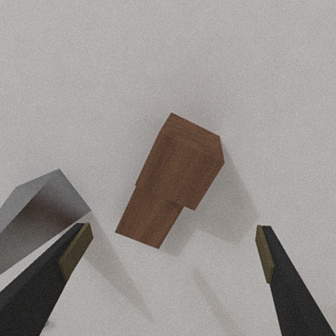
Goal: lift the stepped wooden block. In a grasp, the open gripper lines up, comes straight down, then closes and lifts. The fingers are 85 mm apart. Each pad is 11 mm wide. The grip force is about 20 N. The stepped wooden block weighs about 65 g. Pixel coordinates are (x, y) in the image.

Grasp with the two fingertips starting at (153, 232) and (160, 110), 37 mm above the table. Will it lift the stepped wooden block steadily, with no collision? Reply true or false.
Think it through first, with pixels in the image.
Way in: clear.
The fingers overlap it by 5 mm from their tips.
Width at the pads: 40 mm
Once gripped, the pads press on it about 10° from head-on.
Weight: about 65 g
Center of mass: (169, 179), 26 mm horizontally from the middle of where it's gripped
The pads can hold that.
Answer: true
